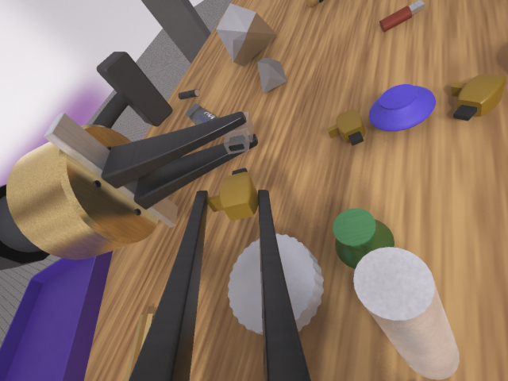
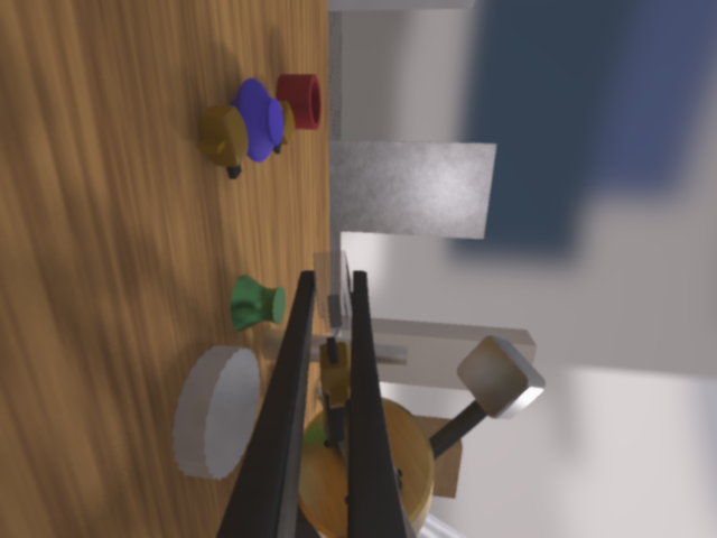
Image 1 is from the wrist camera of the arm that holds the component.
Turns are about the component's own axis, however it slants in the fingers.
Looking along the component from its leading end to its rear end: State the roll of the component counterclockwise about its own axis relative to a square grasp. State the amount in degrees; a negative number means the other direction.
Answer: -18
